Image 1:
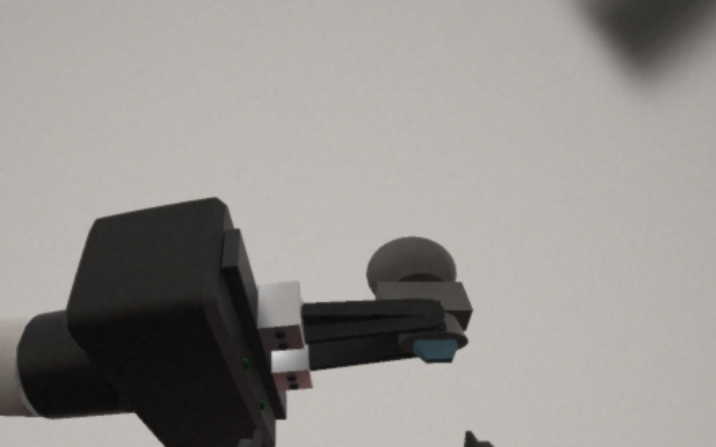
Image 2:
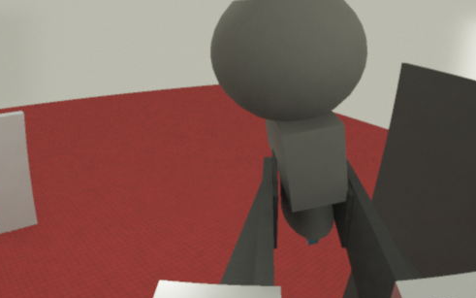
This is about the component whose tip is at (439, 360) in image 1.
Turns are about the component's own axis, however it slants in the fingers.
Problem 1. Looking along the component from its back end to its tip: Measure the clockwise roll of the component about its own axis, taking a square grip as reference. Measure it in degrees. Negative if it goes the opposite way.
-8
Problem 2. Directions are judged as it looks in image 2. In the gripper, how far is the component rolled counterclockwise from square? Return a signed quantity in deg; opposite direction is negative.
+8
